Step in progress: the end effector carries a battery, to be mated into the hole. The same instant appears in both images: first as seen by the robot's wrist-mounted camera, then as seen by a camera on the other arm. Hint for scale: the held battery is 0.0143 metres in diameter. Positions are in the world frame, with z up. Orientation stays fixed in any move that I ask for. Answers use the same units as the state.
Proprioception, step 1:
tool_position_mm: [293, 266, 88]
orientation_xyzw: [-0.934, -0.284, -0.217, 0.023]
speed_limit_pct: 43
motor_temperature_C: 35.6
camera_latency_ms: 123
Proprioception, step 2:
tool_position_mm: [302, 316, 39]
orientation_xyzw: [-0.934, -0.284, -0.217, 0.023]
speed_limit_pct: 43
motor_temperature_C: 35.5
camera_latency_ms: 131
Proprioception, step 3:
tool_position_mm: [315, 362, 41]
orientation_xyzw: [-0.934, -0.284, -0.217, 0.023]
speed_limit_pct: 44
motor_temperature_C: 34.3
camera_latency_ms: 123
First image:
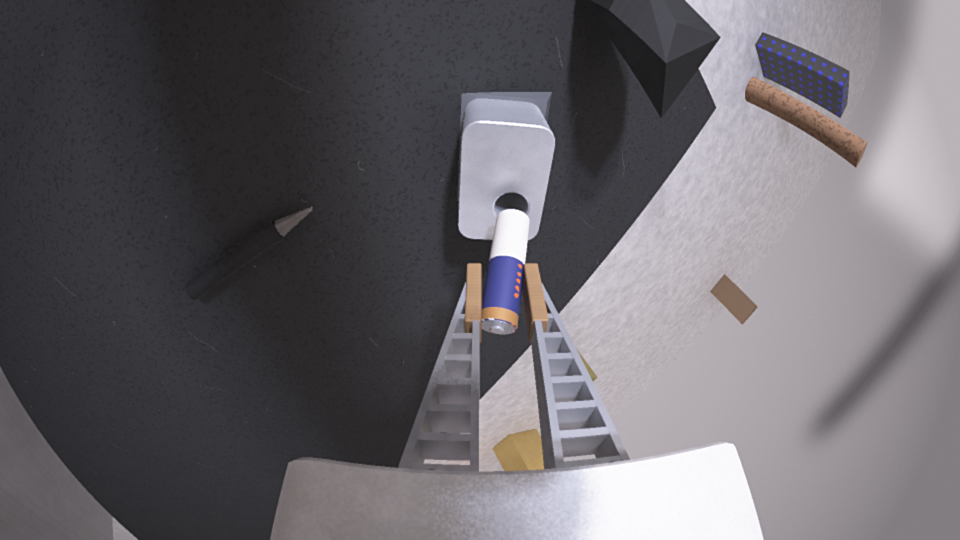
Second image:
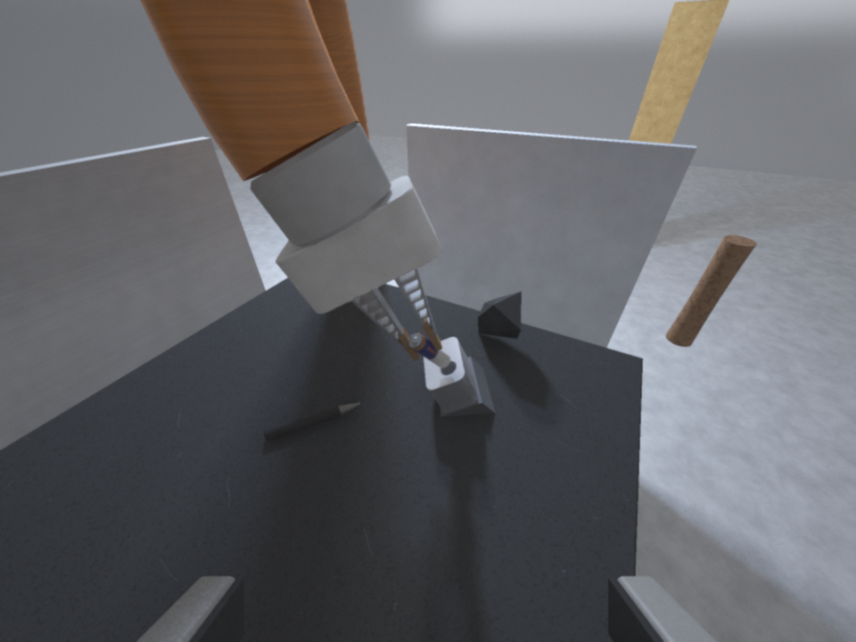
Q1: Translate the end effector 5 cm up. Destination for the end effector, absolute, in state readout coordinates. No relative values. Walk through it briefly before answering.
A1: Now at [315, 362, 41]
Move by [0, 0, 50]
x: 315 + 0 = 315
y: 362 + 0 = 362
z: 41 + 50 = 91
So: [315, 362, 91]

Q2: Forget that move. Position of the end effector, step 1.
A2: [293, 266, 88]
